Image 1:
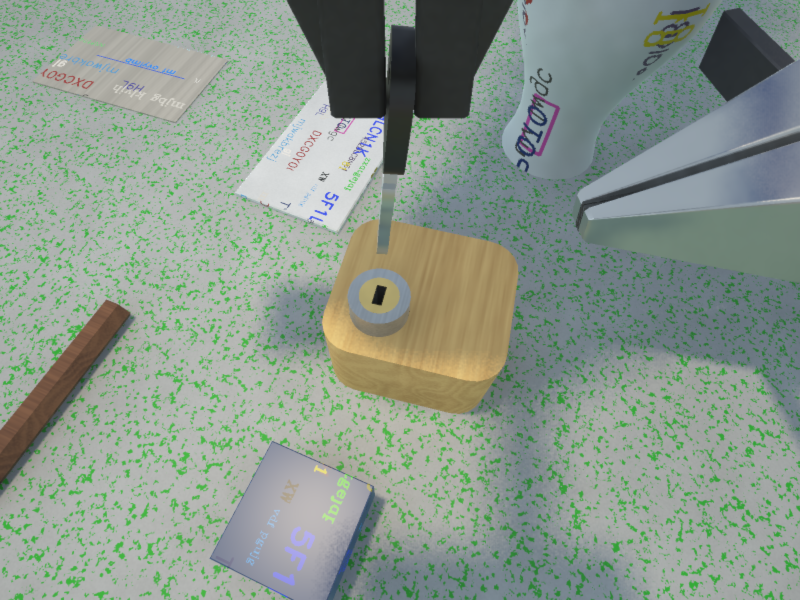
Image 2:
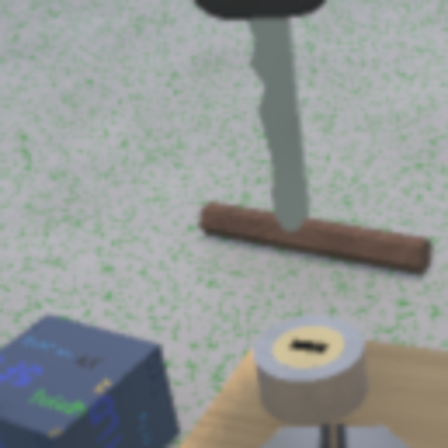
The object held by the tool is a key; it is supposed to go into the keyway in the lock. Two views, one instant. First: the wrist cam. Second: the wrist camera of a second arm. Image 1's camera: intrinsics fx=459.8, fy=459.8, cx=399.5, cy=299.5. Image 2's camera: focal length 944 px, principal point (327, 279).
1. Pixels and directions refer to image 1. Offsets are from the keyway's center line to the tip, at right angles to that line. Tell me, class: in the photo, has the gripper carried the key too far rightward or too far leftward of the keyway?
It has carried it too far rightward.
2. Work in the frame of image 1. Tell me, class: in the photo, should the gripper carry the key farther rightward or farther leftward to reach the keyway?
It should carry it farther leftward.
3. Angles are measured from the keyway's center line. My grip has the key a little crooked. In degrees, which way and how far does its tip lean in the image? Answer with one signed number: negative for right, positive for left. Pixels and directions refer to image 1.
3°
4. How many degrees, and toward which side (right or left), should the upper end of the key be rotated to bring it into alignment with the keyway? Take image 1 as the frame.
3° to the left
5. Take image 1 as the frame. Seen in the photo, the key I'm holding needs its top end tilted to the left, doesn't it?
Yes
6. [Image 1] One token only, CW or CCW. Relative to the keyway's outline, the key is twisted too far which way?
CCW
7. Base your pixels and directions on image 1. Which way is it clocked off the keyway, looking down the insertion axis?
Counterclockwise
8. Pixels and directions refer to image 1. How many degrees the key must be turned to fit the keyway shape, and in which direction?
14° clockwise
